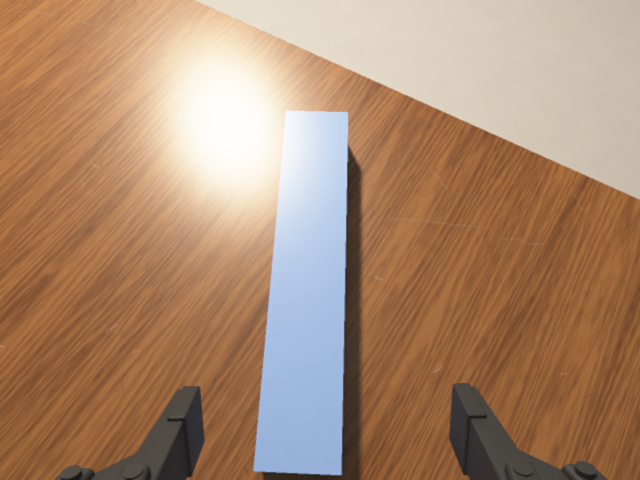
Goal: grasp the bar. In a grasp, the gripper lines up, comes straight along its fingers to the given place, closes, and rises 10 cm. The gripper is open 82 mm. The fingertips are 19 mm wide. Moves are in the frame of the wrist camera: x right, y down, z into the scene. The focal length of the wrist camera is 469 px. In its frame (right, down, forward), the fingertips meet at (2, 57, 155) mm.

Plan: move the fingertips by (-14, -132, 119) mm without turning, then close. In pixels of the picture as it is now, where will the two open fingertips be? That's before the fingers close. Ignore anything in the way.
(230, 113) and (370, 111)

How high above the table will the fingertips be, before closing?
68 mm

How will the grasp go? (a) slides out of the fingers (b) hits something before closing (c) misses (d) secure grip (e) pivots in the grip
c

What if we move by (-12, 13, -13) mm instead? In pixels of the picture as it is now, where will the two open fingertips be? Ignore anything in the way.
(151, 474) and (421, 471)

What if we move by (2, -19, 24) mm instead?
(222, 342) and (437, 340)
